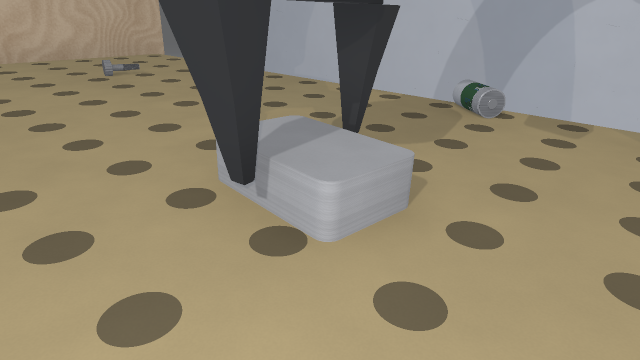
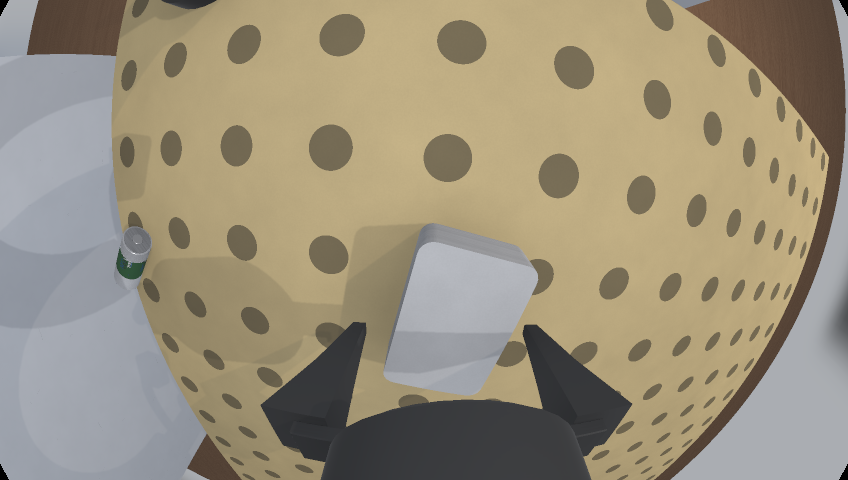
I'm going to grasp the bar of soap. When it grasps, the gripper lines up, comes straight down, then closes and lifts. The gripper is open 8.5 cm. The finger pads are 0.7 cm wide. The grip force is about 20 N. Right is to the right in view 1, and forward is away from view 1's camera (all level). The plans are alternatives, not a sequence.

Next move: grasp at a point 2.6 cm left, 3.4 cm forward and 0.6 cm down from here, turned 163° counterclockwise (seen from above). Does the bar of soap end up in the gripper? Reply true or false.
false

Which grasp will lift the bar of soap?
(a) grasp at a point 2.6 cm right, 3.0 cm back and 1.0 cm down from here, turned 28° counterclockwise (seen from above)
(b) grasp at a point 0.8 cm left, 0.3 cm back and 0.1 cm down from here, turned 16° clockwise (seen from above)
(b)

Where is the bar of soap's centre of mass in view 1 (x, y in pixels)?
(308, 166)

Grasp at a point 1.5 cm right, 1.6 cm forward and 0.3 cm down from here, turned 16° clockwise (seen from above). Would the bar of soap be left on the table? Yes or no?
Yes

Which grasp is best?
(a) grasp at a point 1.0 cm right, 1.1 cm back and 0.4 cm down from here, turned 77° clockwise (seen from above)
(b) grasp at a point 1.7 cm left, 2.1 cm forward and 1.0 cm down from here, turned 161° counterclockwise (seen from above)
(b)

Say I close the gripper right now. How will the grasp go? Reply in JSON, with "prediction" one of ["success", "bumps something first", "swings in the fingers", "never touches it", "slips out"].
{"prediction": "success"}

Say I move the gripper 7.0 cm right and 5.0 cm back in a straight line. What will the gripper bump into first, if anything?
Nothing

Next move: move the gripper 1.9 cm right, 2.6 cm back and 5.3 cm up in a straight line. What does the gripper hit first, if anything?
Nothing

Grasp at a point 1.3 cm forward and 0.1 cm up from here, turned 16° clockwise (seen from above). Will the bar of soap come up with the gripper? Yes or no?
Yes

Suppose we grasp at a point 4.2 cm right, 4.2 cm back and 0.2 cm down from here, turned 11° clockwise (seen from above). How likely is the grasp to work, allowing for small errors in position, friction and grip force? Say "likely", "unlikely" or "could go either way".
unlikely

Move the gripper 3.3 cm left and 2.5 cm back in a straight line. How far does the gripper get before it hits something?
About 1.5 cm

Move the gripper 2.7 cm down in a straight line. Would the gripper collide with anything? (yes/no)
yes
